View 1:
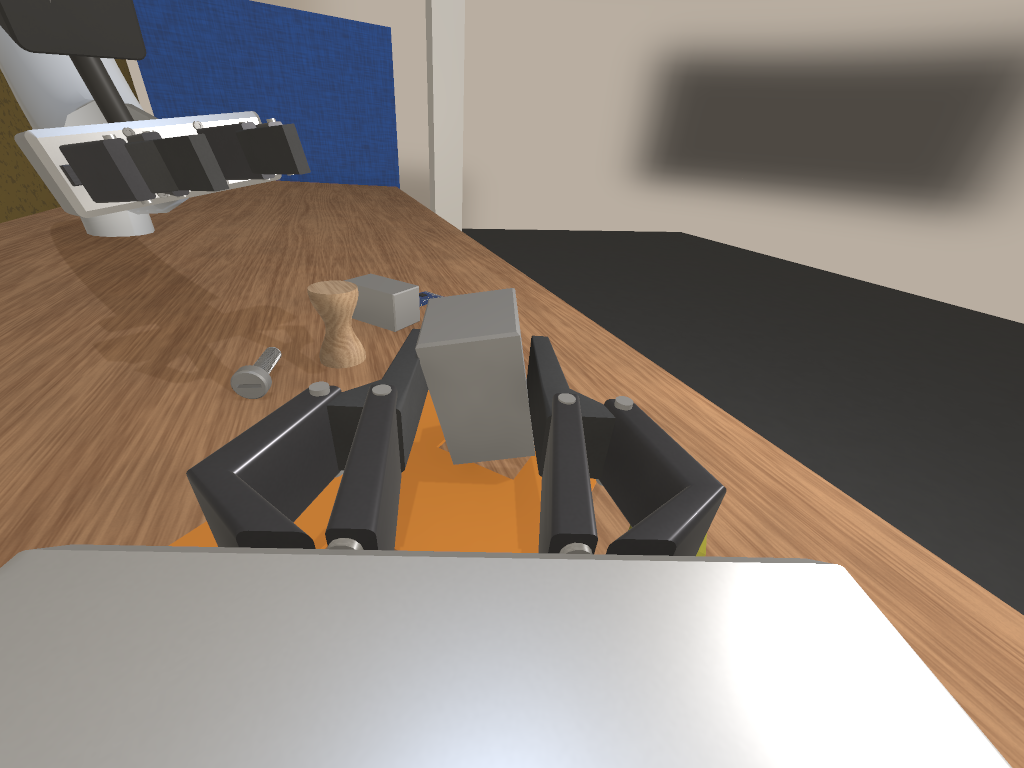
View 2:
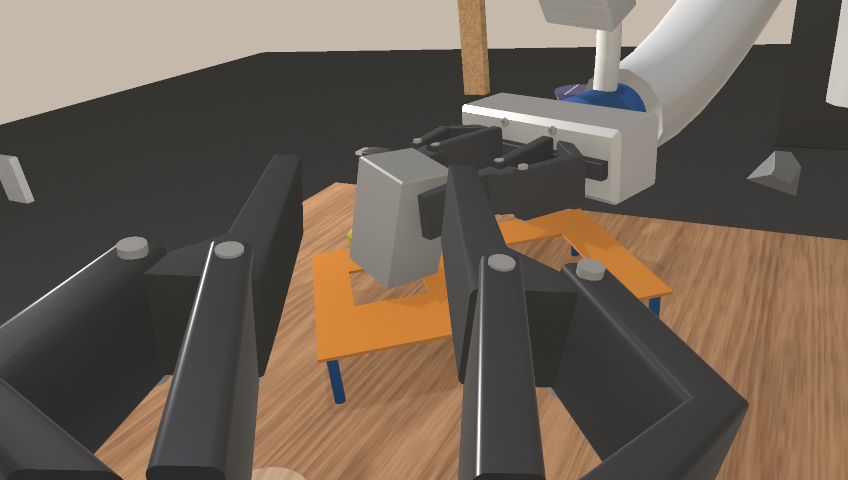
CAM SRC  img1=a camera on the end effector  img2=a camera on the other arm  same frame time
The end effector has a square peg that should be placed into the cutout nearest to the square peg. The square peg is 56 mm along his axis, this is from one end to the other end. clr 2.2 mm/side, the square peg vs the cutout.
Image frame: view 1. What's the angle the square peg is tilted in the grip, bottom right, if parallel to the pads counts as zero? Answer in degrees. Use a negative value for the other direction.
12

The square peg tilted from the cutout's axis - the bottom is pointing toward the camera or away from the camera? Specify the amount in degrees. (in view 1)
Away, 9°

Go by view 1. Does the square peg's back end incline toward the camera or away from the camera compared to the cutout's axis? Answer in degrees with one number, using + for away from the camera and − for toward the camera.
-9

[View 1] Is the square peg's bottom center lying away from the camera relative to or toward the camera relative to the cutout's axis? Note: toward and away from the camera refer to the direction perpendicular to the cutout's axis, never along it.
Toward

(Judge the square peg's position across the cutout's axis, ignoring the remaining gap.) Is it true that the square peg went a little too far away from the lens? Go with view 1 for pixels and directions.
No

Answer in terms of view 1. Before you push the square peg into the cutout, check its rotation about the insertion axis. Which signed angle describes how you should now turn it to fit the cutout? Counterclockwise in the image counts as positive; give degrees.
-30°

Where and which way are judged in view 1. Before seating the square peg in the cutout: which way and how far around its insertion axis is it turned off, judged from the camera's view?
counterclockwise 30°

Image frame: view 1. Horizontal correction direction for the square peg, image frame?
right

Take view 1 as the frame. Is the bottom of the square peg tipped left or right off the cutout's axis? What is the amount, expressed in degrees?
Right, 11°
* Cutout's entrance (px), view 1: [495, 438]
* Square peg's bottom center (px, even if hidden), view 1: [494, 432]
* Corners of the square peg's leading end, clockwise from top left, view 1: [461, 412], [527, 404], [532, 455], [456, 464]
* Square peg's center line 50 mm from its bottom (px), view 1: [472, 329]
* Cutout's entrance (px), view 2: [387, 281]
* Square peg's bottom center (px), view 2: [393, 266]
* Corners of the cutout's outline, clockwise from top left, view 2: [348, 271], [416, 259], [429, 292], [354, 306]
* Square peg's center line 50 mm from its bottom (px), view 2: [406, 175]
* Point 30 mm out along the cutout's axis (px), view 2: [379, 227]
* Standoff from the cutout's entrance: 6.9 mm
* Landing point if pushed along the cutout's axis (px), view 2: [395, 278]
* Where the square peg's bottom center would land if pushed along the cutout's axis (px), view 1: [493, 445]

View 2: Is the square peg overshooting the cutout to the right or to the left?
right
